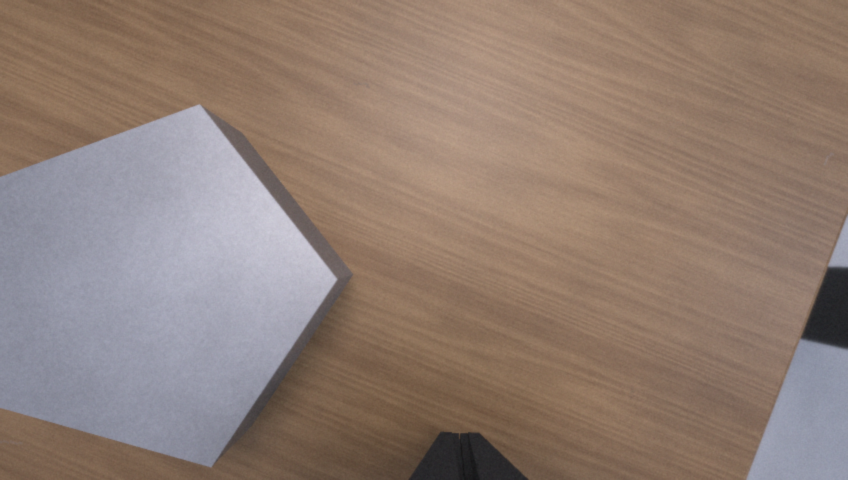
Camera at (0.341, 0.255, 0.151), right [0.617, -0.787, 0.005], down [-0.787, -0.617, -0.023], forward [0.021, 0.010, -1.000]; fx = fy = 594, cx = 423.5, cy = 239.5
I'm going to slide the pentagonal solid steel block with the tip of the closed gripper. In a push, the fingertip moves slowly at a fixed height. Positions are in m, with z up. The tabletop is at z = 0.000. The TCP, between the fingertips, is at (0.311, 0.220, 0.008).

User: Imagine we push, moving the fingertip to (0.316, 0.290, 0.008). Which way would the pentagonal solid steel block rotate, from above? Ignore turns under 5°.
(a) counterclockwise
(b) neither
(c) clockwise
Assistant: a

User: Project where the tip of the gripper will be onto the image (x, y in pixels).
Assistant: (241, 247)
